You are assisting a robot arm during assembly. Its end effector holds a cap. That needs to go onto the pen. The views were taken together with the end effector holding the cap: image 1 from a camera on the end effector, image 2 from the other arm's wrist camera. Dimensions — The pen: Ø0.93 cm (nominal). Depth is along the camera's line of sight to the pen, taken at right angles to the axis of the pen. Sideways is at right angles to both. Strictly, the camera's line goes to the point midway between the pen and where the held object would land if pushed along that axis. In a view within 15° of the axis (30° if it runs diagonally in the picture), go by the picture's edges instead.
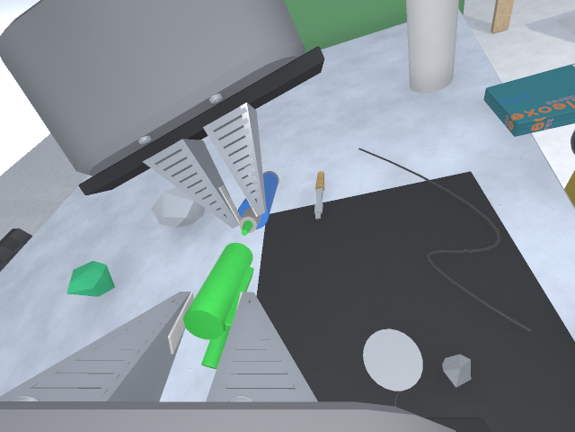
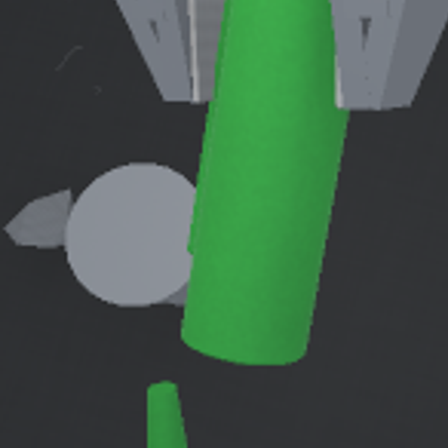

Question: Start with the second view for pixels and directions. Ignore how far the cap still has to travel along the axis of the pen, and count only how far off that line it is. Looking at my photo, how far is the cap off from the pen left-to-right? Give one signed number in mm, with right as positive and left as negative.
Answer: +8.7 mm
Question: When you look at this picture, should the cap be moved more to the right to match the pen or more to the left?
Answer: left
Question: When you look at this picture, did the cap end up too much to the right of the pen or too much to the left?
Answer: right
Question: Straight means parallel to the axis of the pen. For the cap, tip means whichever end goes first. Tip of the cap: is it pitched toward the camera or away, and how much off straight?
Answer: Toward, 4°
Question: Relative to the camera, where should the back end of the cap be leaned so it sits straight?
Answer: Toward the camera
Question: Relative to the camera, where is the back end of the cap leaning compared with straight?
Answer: Away from the camera
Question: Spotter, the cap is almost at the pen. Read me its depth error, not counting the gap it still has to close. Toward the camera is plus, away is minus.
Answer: -5.9 mm
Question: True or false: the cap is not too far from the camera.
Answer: False
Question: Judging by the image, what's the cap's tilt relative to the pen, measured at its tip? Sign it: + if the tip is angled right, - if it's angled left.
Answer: -12°
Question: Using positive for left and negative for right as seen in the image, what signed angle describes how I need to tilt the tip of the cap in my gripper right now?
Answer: -12°
